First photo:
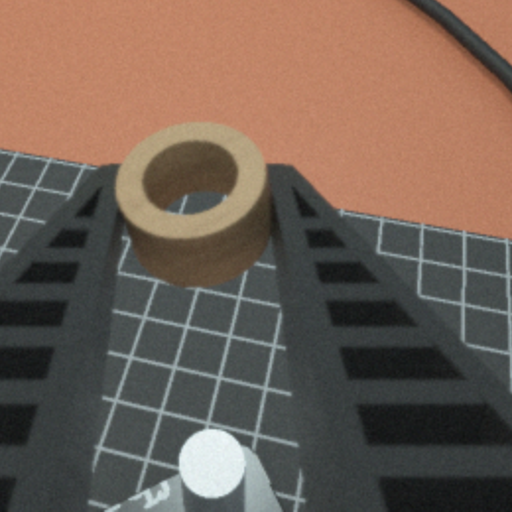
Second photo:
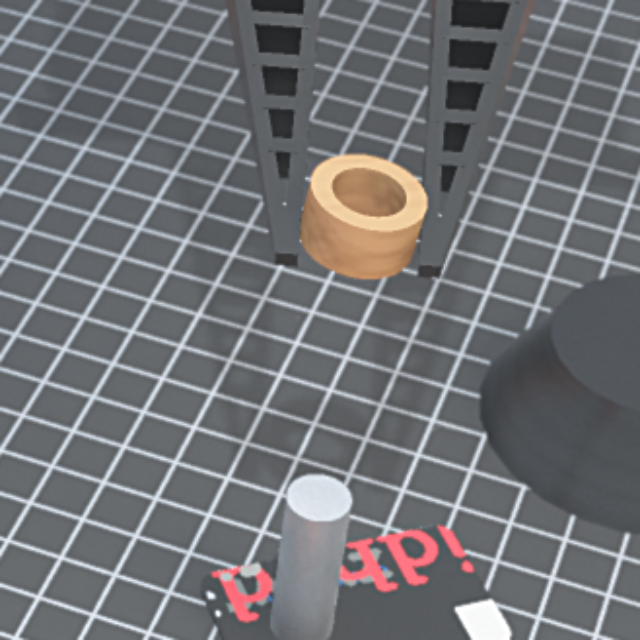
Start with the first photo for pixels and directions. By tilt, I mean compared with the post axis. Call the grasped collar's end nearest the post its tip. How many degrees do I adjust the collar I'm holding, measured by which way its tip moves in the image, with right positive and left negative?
-6°

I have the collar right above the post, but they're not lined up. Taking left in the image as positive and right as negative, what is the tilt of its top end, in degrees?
6°

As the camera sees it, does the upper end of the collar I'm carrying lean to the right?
No

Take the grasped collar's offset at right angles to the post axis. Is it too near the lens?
No

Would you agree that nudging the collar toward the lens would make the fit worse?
No

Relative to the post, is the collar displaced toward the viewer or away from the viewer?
Away from the viewer
